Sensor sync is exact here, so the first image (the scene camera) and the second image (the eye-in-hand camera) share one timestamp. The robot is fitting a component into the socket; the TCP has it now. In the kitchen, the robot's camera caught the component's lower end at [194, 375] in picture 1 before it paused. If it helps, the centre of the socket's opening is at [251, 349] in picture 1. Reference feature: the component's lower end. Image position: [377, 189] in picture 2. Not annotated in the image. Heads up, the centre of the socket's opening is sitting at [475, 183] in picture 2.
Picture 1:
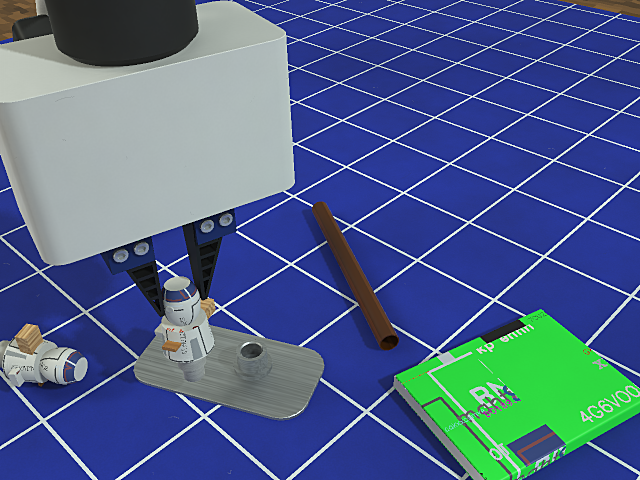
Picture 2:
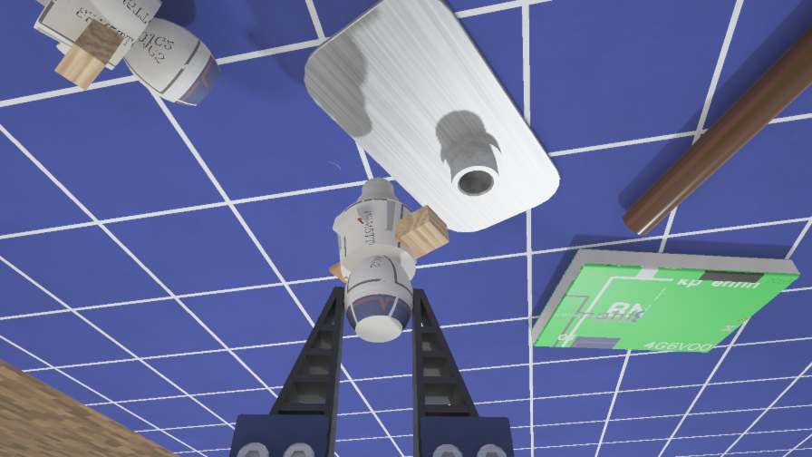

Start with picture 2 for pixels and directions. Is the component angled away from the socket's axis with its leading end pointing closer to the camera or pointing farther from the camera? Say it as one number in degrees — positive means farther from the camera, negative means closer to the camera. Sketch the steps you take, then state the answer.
Leading end at [377, 189]
50 mm back along its center line: [378, 327]
If it were straight, that would be at [372, 338]
The difference has a component of 9.5 px closer to the camera
At about 2.11 px/mm, that's 9.5 / 2.11 = 4.5 mm
Its back end leans asin(4.5 / 50) = 5° that way, so its leading end points farther from the camera
Answer: 5
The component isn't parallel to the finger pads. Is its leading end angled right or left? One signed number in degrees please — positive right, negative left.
-2
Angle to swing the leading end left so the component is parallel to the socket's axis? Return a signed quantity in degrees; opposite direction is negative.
-2
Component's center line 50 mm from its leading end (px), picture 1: [177, 284]
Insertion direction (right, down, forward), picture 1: [0.03, 0.81, 0.59]
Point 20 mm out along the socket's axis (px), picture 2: [482, 234]
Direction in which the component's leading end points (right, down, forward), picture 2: [-0.04, -0.70, 0.71]
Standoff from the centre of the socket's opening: 1.8 mm
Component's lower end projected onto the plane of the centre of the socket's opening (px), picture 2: [378, 185]
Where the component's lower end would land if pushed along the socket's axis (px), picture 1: [195, 377]
